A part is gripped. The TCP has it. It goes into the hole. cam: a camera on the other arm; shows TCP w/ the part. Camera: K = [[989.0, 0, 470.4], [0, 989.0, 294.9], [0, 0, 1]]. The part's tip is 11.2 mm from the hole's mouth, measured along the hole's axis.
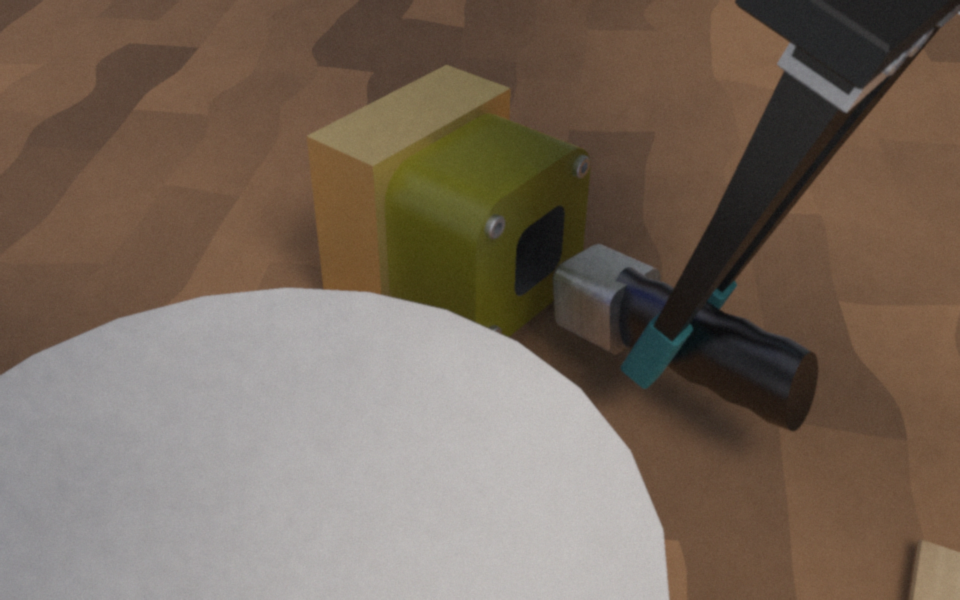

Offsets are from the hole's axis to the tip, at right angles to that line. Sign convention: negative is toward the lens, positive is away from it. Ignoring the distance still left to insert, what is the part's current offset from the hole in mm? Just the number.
3.3

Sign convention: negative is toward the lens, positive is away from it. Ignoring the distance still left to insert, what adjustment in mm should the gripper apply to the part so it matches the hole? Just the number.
-3.3

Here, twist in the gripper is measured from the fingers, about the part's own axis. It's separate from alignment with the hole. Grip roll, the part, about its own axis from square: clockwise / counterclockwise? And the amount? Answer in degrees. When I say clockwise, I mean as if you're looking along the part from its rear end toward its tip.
Clockwise, 1 degree

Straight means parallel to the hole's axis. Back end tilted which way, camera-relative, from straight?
Toward the camera.
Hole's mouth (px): [539, 250]
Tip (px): [578, 283]
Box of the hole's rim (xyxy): [513, 199, 565, 302]
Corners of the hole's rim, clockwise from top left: [516, 235], [565, 199], [561, 265], [513, 302]
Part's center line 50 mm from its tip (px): [758, 371]
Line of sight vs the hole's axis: 63 degrees
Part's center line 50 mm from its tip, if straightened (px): [774, 375]
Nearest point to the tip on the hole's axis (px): [578, 268]
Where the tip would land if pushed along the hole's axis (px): [539, 266]
